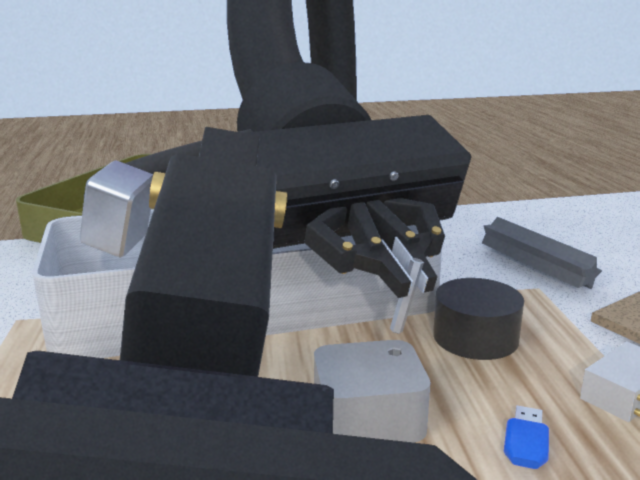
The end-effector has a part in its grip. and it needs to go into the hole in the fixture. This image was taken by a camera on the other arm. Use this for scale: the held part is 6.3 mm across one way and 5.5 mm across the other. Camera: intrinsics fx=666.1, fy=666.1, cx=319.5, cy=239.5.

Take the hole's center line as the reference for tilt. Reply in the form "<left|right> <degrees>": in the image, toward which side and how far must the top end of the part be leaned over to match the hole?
left 13.1
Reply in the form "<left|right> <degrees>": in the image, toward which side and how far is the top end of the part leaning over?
right 13.1
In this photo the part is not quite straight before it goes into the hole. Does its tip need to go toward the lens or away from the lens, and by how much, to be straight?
Away from the lens, 5.8°
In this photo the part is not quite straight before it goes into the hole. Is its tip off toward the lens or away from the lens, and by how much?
Toward the lens, 5.8°
